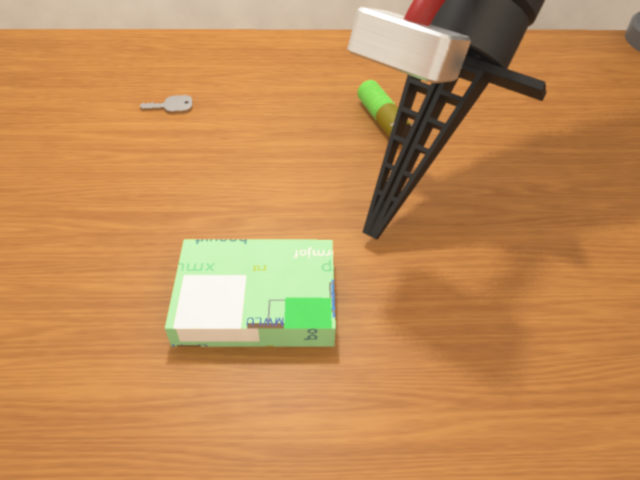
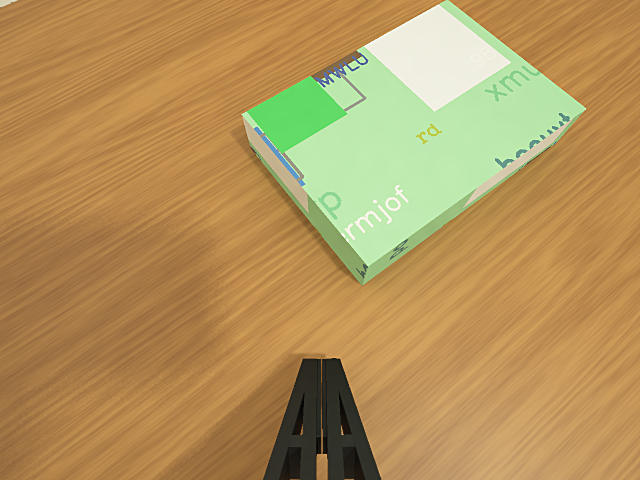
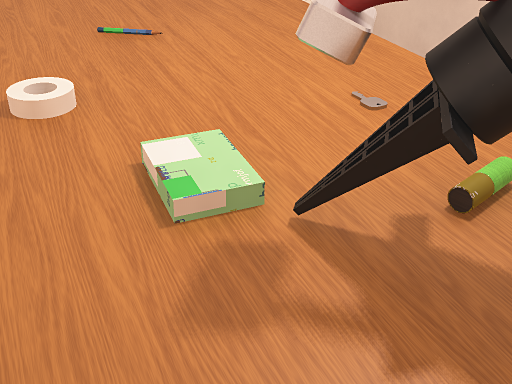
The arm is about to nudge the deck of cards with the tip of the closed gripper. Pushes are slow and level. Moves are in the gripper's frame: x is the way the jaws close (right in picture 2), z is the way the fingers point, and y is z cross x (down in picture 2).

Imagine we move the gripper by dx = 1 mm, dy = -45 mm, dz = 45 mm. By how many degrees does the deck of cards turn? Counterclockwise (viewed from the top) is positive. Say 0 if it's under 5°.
-14
